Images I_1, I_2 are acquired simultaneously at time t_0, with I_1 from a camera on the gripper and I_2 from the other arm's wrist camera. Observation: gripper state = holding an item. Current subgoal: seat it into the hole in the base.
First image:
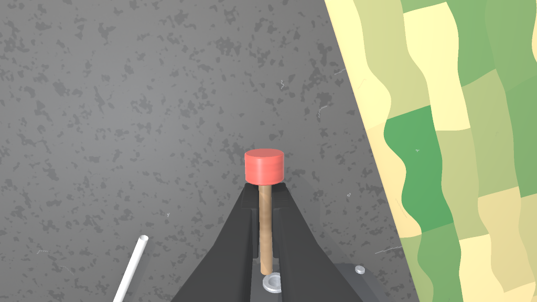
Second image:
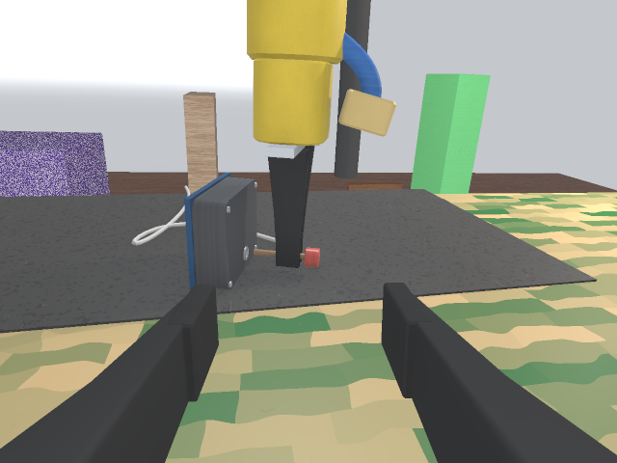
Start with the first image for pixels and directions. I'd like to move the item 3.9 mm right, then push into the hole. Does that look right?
Yes. It's already straight, so go ahead.
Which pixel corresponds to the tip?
[266, 271]
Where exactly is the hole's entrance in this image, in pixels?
[275, 280]
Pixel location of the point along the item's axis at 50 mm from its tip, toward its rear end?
[264, 160]
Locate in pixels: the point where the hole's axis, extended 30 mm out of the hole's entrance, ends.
[275, 218]
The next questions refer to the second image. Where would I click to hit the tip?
[254, 252]
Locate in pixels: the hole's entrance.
[246, 253]
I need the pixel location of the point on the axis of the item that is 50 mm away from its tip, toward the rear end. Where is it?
[315, 257]
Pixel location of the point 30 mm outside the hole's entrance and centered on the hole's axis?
[283, 257]
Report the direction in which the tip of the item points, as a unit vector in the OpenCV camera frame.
[-0.99, -0.09, 0.10]
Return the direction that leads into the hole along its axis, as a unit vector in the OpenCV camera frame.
[-0.99, -0.09, 0.11]
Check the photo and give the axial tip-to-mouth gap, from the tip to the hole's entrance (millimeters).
5.1 mm
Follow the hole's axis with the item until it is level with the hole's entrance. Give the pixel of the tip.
[248, 251]
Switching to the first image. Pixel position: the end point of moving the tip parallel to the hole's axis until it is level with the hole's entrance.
[266, 281]
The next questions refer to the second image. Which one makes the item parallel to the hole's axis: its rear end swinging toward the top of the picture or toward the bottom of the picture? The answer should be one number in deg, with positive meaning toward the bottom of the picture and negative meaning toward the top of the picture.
0
